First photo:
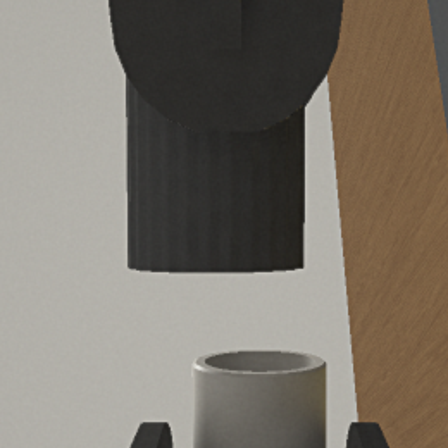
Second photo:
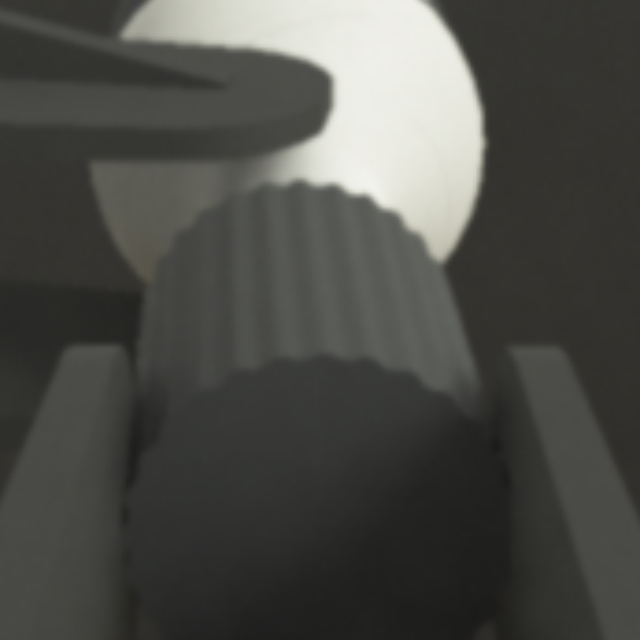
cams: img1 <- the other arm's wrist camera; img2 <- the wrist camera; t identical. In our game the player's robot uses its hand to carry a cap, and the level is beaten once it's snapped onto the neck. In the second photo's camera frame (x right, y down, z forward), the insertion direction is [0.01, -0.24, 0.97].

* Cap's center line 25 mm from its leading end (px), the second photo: (319, 530)
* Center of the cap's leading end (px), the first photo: (216, 267)
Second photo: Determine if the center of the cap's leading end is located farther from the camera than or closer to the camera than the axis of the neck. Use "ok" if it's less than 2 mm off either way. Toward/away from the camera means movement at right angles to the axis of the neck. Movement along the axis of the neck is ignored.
Closer
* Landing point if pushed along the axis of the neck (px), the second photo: (292, 260)
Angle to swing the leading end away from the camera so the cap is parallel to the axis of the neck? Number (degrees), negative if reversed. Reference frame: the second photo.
0
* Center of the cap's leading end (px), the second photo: (297, 327)
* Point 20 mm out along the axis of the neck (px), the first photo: (259, 193)
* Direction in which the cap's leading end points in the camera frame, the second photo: [0.00, -0.24, 0.97]
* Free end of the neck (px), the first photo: (259, 360)
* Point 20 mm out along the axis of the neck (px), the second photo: (310, 463)
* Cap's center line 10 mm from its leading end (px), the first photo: (216, 182)
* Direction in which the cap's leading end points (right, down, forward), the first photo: [0.00, 1.00, 0.07]
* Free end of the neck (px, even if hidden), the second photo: (299, 325)
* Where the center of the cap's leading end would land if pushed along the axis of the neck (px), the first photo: (217, 361)
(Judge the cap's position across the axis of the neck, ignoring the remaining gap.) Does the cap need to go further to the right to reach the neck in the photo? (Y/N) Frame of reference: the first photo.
Y
